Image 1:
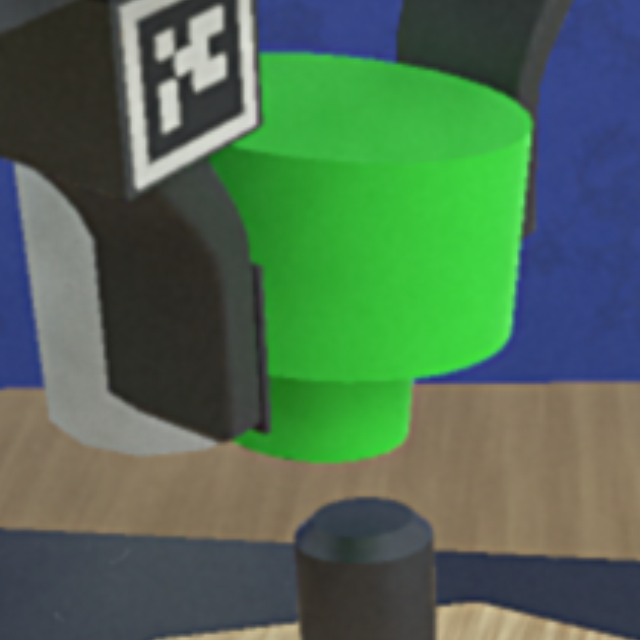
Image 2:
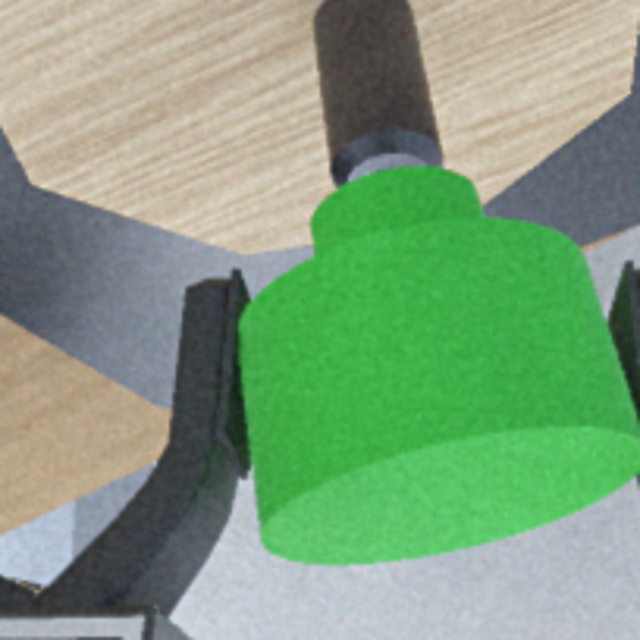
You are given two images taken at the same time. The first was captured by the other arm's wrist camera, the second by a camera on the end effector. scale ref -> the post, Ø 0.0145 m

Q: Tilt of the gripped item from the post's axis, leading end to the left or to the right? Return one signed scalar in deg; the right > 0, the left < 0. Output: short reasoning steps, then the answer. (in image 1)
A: Leading end at [311, 425]
30 mm back along its center line: [329, 139]
If it were straight, that would be at [294, 136]
The difference has a component of 35.0 px to the right
At about 10.34 px/mm, that's 35.0 / 10.34 = 3.4 mm
Its back end leans asin(3.4 / 30) = 7° that way, so its leading end points to the left
Answer: -7
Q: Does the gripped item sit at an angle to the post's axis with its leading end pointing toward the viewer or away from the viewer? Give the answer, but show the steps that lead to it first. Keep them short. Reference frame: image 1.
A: If it were straight, the gripped item would be seen about 69° from end-on
It's seen about 67° from end-on
Its back end leans 69 - 67 = 2° toward the viewer, so its leading end points away from the viewer
Answer: away
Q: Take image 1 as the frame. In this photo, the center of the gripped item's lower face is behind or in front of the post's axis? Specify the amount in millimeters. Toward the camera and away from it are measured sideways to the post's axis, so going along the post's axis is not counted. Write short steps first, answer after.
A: Image 1: leading end at [311, 425], post at [362, 516]
Image 2: leading end at [394, 211], post at [389, 180]
Let g be the gap along the axis, d the offset away from image 1's camera, and s the offset to the right in image 1
s ≈ -4.8 mm
In image 1 it looks 9.6 mm out along the axis: 0.92 g + 0.39 d = 9.6
In image 2 it looks 0.0 mm across the axis (right is positive): 0.81 d + 0.58 s = 0.0
Solving: g = 9.0 mm, d = 3.4 mm
Answer: behind, 3.4 mm
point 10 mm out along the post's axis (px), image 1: [358, 426]
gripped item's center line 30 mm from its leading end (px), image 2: [449, 468]
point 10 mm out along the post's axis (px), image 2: [400, 246]
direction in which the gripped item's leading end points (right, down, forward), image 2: [-0.20, -0.80, 0.57]
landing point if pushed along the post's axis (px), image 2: [384, 151]
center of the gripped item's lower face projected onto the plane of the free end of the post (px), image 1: [316, 506]
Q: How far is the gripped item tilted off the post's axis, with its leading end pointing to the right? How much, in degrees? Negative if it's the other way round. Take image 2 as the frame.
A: -2
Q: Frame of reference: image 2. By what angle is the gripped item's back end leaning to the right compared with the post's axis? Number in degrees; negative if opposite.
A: 2
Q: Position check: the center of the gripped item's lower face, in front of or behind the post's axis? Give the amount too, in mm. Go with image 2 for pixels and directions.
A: in front, 5.8 mm
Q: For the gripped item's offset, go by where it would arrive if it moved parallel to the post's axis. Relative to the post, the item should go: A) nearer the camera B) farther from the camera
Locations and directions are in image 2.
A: B
